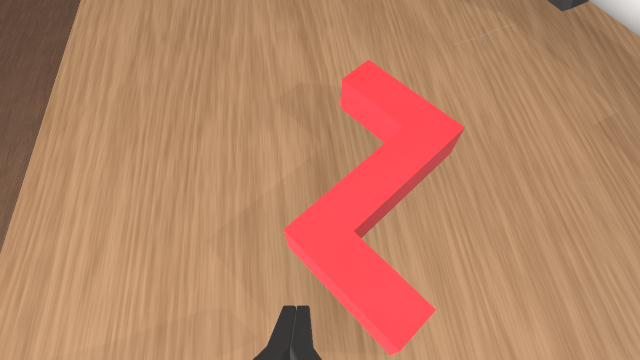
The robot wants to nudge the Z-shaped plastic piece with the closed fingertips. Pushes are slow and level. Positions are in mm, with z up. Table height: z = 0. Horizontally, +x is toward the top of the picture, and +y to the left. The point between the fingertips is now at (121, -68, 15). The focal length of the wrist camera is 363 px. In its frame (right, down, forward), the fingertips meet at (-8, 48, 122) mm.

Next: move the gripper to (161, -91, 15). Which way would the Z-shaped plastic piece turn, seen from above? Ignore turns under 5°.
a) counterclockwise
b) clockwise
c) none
c

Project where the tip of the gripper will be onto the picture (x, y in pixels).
(358, 213)

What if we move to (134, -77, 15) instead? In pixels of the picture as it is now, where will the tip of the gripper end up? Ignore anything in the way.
(322, 282)
